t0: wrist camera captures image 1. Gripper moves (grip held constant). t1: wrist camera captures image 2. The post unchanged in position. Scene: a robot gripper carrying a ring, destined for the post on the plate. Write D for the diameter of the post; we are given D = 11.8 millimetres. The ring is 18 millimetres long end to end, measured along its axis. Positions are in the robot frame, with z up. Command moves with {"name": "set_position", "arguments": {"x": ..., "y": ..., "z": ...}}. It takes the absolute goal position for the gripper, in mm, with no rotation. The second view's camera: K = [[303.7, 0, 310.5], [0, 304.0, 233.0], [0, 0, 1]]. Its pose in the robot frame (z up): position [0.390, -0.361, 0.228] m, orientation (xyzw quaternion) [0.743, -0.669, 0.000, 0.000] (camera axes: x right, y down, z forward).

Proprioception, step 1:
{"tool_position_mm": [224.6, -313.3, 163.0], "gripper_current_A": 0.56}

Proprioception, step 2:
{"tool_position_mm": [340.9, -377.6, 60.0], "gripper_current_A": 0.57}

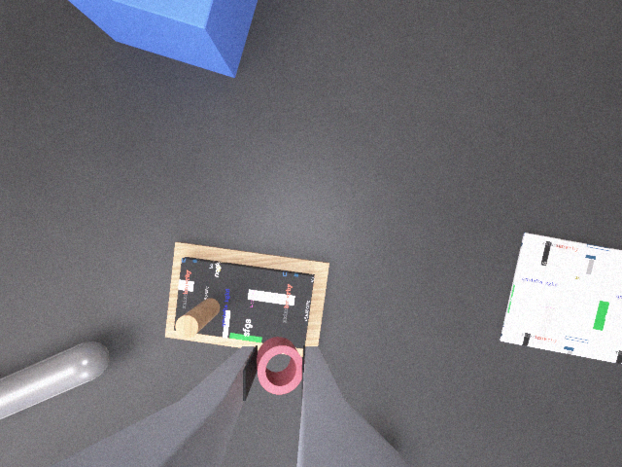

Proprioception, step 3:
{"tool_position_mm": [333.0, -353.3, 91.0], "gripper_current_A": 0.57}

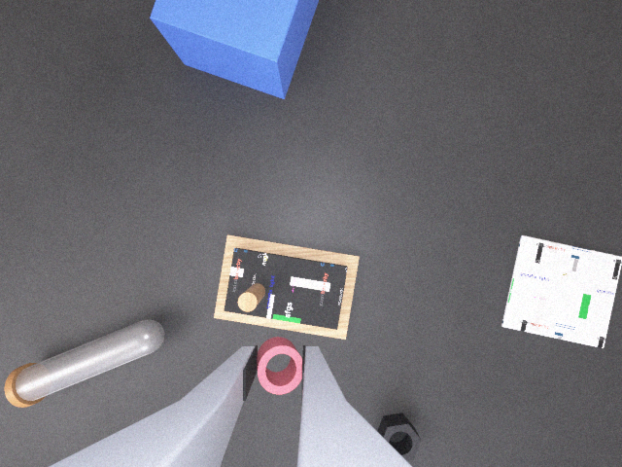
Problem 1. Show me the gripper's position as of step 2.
[340.9, -377.6, 60.0]
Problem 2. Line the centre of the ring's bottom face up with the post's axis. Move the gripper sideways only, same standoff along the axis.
{"name": "set_position", "arguments": {"x": 346.0, "y": -328.8, "z": 91.0}}
